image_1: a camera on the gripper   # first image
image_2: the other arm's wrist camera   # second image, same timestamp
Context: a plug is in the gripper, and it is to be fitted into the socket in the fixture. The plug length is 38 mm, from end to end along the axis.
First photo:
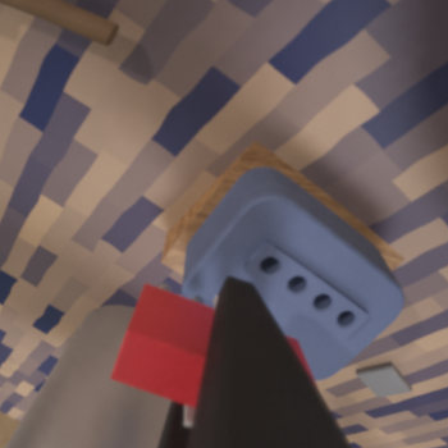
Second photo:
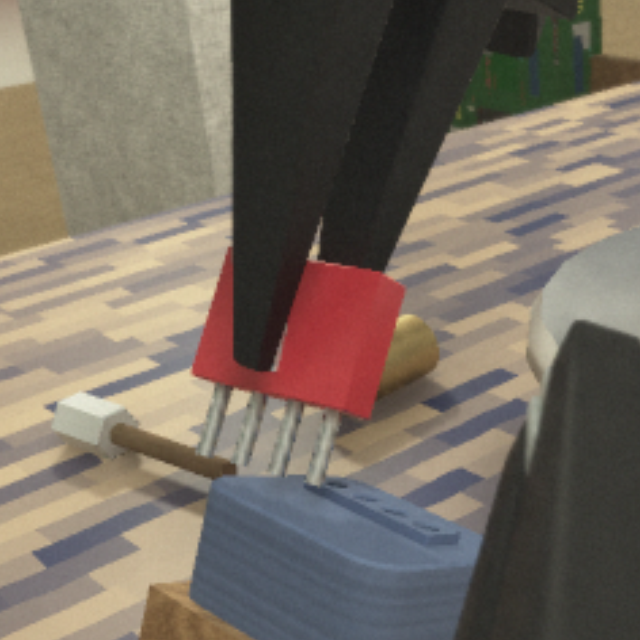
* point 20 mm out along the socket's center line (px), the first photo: (326, 348)
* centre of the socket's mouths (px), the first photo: (310, 294)
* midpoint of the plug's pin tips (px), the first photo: (213, 308)

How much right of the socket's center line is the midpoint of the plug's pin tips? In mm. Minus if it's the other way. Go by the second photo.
-22.3

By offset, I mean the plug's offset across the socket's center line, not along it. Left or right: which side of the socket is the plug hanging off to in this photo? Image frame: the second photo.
left

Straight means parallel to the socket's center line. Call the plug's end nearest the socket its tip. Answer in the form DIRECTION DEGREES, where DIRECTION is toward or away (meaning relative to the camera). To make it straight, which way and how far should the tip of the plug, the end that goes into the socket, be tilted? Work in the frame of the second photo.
away 14

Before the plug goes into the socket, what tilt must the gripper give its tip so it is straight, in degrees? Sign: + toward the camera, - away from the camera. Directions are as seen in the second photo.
-14°
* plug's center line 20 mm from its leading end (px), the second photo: (289, 361)
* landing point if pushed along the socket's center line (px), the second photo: (255, 477)

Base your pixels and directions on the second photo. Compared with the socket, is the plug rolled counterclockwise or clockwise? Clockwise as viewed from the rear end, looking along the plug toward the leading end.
counterclockwise
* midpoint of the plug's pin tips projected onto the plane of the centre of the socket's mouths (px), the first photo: (213, 304)
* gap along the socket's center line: 1.4 mm

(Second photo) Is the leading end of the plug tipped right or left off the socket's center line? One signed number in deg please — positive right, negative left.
-4
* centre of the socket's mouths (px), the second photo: (380, 504)
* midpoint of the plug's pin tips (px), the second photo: (257, 470)
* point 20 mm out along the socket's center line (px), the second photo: (404, 395)
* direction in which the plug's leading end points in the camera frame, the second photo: [-0.26, 0.96, -0.11]

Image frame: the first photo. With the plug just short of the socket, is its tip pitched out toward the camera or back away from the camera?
Back away from the camera

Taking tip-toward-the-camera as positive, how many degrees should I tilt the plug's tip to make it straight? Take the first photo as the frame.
14 degrees
